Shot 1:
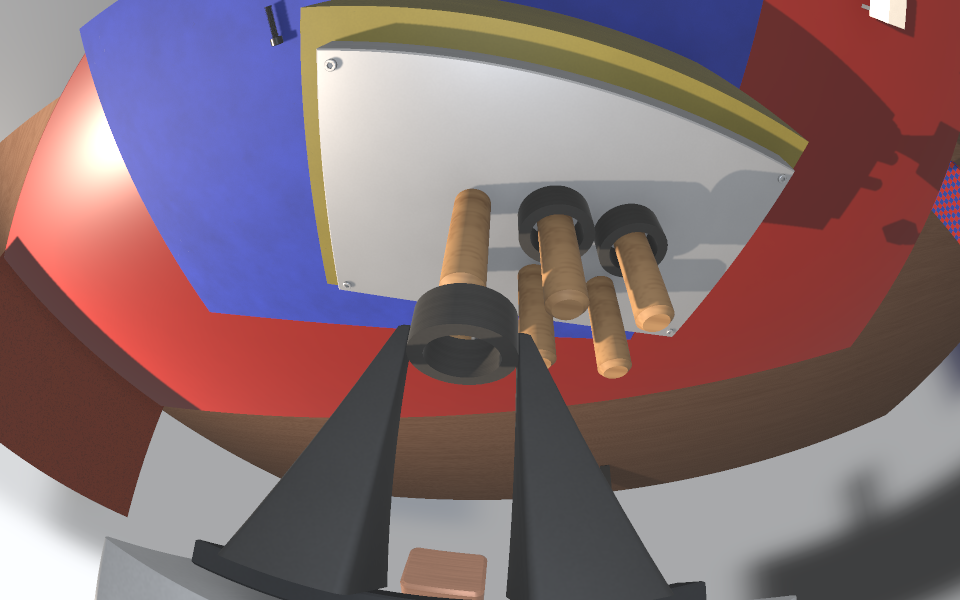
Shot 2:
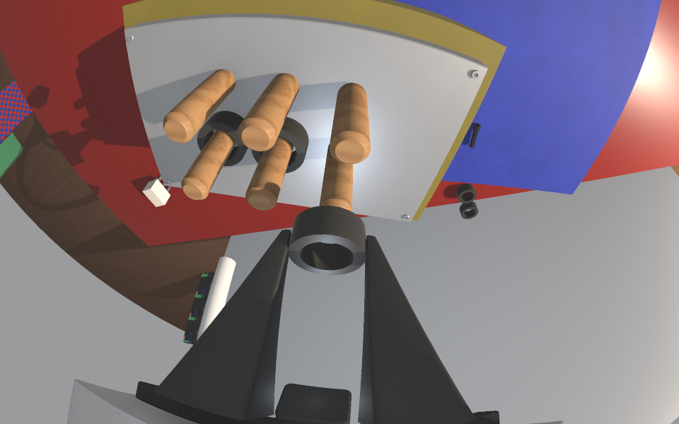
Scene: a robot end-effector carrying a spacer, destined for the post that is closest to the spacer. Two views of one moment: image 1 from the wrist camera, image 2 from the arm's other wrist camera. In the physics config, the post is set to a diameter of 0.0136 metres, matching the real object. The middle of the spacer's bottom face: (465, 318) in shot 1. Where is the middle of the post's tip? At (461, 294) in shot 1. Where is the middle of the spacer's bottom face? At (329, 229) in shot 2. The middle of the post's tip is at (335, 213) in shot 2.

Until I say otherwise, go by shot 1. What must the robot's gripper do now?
It's lined up and straight, so guide it straight on.
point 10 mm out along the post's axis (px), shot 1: (458, 322)
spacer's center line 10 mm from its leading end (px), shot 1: (462, 349)
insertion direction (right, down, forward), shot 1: [0.04, -0.75, 0.67]
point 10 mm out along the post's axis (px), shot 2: (333, 233)
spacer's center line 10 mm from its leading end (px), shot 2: (327, 251)
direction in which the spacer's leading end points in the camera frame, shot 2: [0.04, -0.75, 0.66]
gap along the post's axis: 8.2 mm
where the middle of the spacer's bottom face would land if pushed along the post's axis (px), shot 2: (330, 213)
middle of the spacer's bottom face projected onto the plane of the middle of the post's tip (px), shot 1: (468, 295)
